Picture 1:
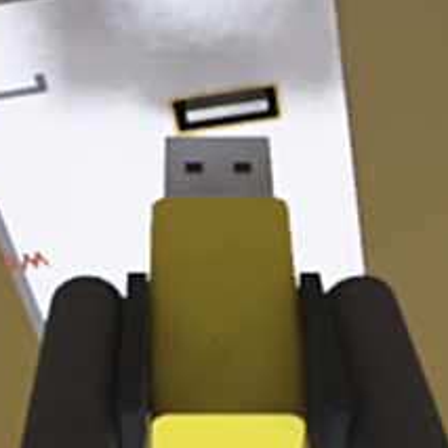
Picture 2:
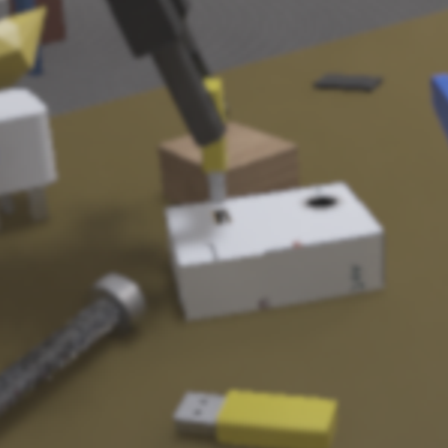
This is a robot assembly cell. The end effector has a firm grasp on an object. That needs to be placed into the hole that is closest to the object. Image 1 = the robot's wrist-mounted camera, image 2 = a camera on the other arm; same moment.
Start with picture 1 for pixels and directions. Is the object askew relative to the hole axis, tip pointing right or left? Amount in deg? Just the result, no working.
0.0°
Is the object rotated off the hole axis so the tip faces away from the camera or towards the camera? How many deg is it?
0.0°
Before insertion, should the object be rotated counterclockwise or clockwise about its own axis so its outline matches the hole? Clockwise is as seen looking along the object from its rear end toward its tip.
counterclockwise
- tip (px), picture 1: (216, 150)
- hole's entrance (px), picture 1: (226, 109)
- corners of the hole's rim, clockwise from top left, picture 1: (170, 100), (275, 84), (280, 117), (178, 132)
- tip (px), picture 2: (218, 197)
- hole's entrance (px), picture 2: (221, 216)
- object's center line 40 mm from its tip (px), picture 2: (208, 88)
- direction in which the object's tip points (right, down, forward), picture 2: [0.06, 0.97, 0.23]
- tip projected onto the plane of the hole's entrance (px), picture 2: (220, 218)
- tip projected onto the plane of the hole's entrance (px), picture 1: (214, 106)
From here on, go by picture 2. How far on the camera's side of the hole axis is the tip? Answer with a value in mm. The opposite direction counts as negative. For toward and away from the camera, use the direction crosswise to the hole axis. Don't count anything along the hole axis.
1.3
